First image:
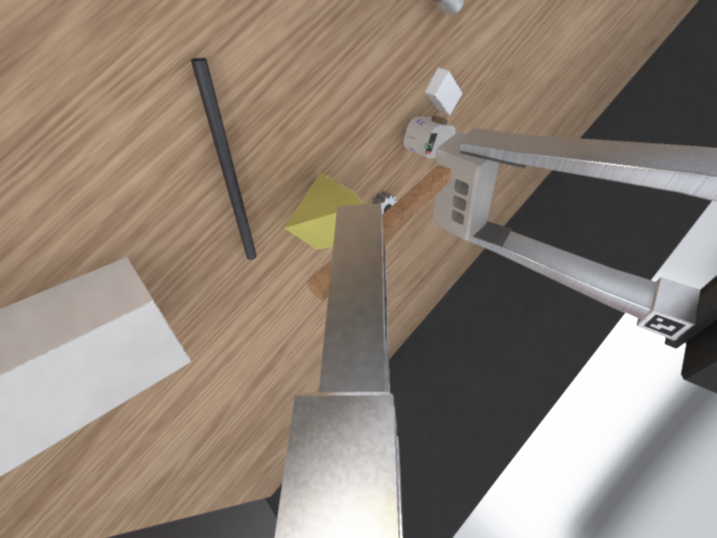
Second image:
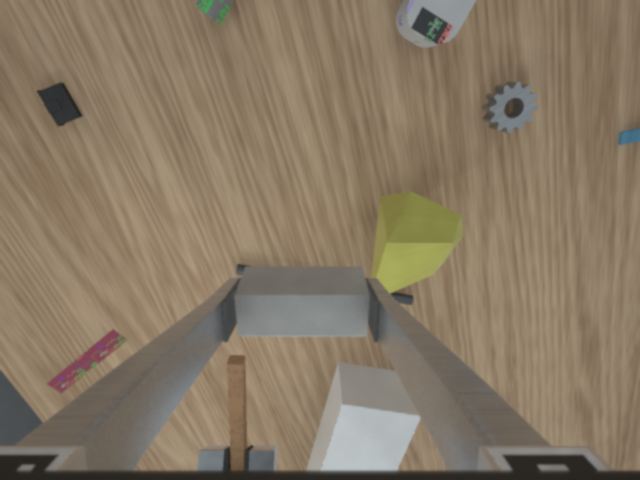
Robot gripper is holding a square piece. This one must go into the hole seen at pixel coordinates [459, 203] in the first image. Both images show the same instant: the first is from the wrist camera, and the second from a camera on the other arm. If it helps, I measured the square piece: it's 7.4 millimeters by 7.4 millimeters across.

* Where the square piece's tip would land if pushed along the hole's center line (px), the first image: (465, 155)
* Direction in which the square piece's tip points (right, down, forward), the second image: [0.04, -0.95, -0.32]
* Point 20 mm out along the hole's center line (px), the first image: (436, 223)
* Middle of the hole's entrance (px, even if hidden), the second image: (302, 327)
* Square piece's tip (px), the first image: (443, 173)
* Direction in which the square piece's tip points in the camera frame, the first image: [0.66, -0.62, 0.43]
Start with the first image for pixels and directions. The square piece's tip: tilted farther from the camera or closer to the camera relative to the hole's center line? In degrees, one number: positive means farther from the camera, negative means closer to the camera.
4
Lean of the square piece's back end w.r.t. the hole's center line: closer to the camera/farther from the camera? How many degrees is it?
Closer, 4 deg
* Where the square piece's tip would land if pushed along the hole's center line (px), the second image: (233, 327)
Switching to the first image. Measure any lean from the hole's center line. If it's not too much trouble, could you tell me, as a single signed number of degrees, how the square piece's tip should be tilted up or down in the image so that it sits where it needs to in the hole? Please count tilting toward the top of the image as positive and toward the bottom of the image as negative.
-3°
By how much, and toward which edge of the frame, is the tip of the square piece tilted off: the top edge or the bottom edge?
3° toward the top edge
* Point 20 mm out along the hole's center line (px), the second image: (303, 364)
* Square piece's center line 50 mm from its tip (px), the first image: (374, 236)
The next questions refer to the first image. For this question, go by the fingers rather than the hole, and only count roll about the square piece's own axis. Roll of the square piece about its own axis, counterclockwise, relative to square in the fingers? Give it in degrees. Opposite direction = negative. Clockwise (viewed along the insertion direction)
0
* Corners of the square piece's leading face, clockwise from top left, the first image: (437, 164), (451, 169), (450, 182), (436, 177)
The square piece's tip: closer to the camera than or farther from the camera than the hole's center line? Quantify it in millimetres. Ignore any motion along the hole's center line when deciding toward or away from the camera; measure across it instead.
Closer, 25.4 mm
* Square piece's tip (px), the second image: (236, 359)
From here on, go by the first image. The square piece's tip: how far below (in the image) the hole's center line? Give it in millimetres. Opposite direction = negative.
-16.3
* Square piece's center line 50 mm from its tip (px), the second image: (238, 446)
